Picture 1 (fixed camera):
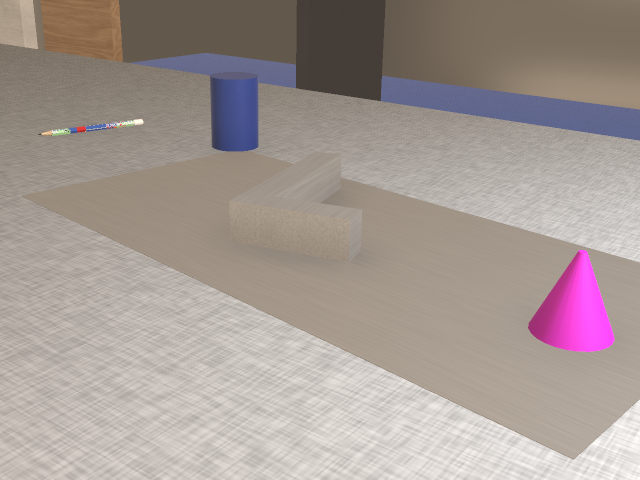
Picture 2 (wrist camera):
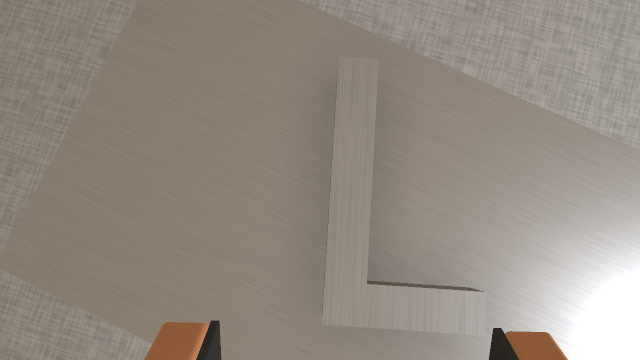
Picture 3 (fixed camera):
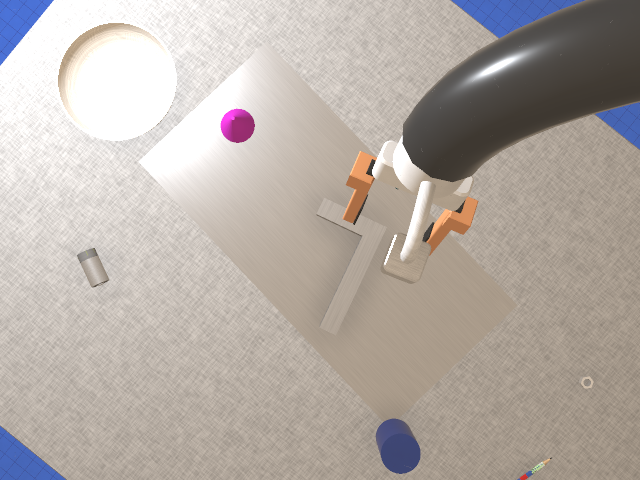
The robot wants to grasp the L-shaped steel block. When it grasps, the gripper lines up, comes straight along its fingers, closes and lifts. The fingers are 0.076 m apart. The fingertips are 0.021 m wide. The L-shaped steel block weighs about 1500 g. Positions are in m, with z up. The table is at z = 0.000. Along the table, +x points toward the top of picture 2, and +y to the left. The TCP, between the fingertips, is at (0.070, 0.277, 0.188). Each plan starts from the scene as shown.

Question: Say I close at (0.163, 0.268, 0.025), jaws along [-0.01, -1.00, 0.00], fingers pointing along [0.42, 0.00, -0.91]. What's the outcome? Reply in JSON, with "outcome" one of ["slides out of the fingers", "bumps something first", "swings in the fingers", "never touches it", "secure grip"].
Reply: {"outcome": "swings in the fingers"}

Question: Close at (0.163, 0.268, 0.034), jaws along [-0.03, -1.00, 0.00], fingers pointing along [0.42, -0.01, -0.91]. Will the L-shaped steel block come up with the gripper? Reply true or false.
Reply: false

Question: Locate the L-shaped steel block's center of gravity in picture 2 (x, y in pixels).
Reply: (370, 224)

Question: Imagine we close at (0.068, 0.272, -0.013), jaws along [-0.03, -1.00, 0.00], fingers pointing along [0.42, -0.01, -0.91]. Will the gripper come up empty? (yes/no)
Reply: yes

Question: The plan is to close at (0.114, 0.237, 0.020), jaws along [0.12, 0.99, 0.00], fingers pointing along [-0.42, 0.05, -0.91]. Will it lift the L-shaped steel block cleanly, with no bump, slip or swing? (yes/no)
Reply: no

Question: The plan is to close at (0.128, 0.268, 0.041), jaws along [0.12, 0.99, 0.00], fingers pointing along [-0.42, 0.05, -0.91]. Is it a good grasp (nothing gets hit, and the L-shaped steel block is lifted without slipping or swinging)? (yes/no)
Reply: no

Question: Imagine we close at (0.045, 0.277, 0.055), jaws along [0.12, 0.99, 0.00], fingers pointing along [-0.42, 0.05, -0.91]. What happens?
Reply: The fingers miss it, and close on air.
